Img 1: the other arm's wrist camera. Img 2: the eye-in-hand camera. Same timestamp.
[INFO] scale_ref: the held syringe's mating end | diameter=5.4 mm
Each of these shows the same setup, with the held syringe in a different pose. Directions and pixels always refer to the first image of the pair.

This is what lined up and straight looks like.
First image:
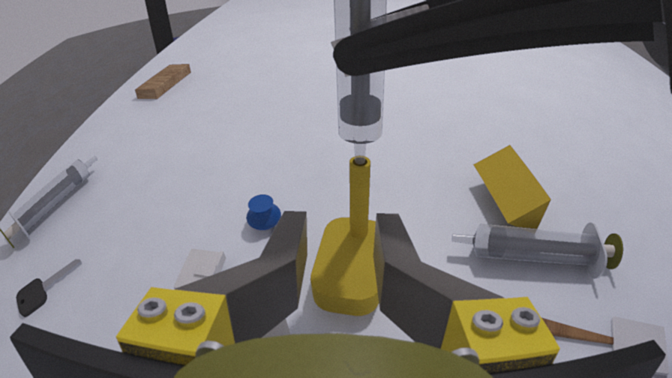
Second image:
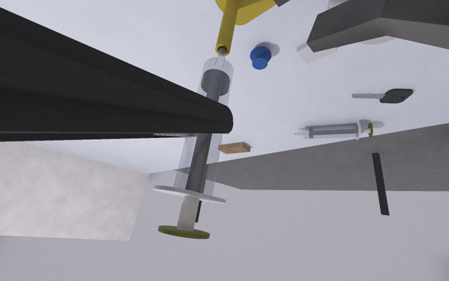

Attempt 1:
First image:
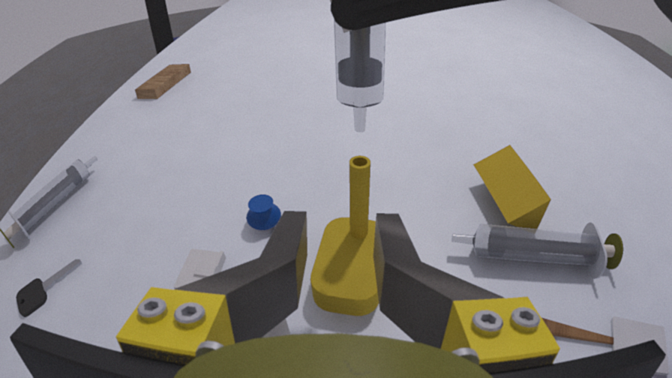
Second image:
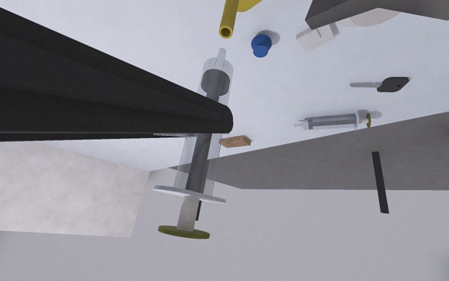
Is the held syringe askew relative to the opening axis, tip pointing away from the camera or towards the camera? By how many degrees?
0°
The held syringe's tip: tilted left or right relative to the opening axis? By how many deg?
0°
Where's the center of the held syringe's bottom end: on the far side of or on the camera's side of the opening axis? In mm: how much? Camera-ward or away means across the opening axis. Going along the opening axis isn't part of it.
Camera's side, 1 mm
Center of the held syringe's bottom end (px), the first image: [359, 129]
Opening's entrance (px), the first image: [359, 161]
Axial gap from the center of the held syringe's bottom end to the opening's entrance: 17 mm

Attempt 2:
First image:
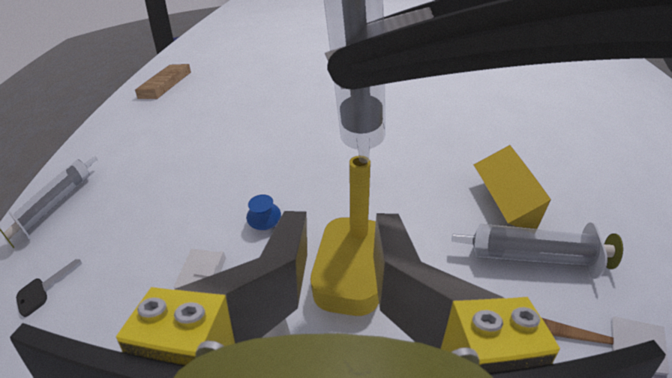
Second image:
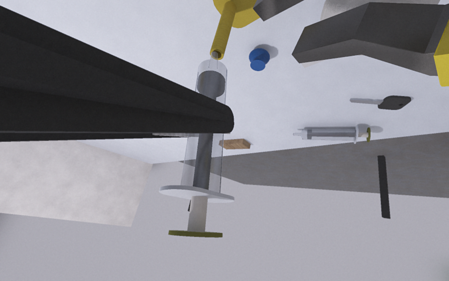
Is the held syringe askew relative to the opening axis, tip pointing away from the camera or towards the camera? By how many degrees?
Away, 10°
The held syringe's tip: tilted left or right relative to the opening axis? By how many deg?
Right, 3°
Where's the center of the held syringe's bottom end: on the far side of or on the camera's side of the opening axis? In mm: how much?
Camera's side, 1 mm
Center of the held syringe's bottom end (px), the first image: [364, 159]
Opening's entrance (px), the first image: [359, 161]
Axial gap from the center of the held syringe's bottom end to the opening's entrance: 2 mm

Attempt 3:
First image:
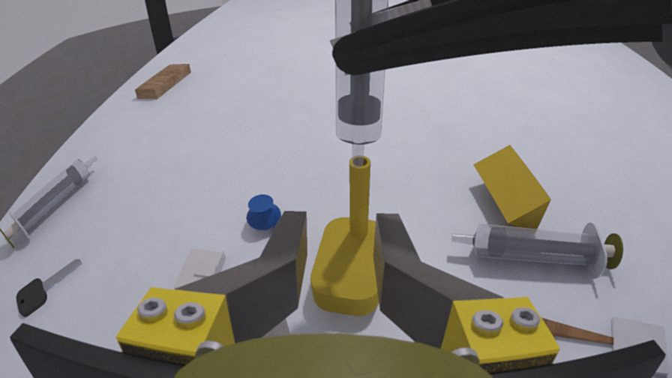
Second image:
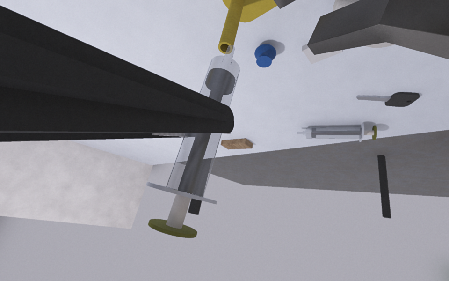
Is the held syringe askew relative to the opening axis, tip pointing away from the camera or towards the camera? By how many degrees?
Towards, 4°
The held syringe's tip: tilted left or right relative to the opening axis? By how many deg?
Left, 1°
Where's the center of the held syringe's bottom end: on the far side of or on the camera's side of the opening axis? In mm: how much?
Camera's side, 5 mm
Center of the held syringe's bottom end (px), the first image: [357, 164]
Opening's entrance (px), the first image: [359, 161]
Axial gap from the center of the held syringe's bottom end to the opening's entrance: 2 mm
